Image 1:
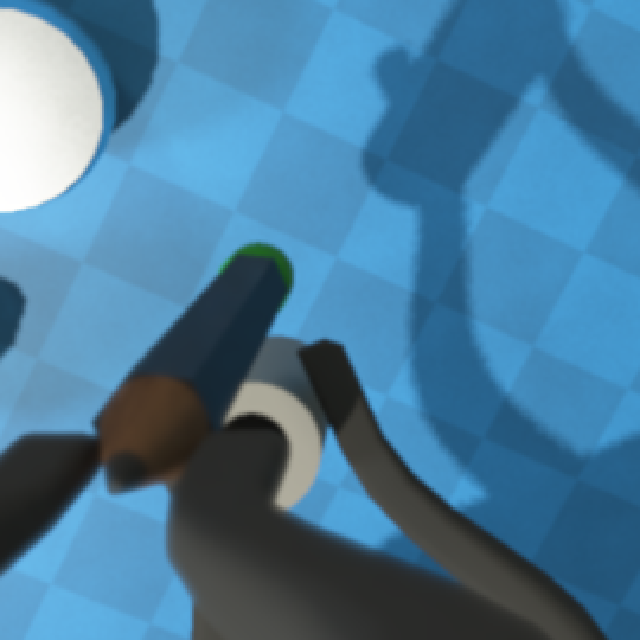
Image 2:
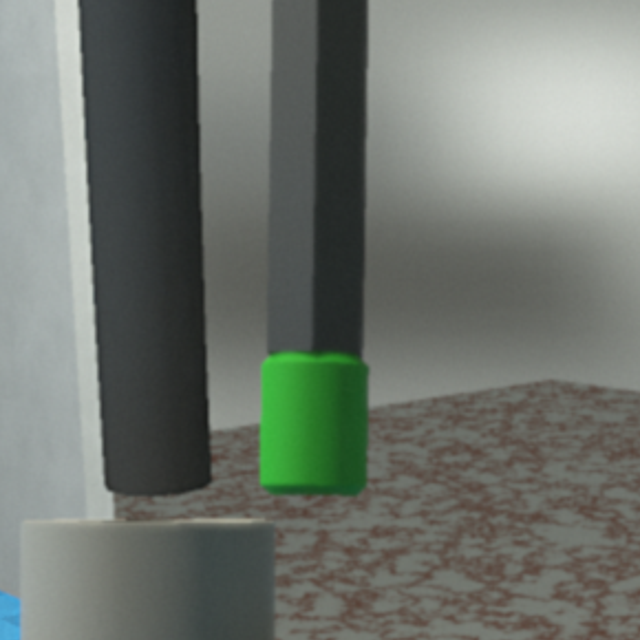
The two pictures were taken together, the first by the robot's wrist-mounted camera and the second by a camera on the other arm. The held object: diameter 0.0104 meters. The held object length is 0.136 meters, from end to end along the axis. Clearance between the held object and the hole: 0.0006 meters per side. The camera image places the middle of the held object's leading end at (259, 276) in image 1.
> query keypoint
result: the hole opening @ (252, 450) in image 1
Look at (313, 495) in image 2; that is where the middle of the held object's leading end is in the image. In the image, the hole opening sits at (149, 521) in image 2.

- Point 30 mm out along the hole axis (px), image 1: (230, 499)
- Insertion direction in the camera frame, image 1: [-0.02, -0.07, 1.00]
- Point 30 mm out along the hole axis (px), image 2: (149, 156)
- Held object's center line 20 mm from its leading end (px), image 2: (316, 289)
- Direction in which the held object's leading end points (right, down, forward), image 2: [-0.02, 1.00, 0.00]
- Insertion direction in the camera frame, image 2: [0.00, 1.00, 0.00]
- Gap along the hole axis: 2.1 mm
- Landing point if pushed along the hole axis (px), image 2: (313, 516)
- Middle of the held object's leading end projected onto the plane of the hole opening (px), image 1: (260, 275)
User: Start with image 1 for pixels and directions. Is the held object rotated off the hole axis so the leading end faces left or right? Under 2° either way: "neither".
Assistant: neither
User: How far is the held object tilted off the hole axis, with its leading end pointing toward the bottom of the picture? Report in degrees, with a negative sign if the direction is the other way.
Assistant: 0
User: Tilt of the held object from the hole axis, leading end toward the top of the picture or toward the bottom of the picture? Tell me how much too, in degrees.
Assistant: 0°
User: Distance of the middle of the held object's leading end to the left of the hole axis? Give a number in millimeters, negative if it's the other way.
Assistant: -1.5
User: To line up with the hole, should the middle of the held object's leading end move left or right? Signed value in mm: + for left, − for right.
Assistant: +1.5
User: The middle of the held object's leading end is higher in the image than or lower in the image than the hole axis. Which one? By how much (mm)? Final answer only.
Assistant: Higher, 26.4 mm
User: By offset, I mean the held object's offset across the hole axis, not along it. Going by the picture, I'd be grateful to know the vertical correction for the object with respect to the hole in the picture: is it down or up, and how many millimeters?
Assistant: Down, 26.4 mm
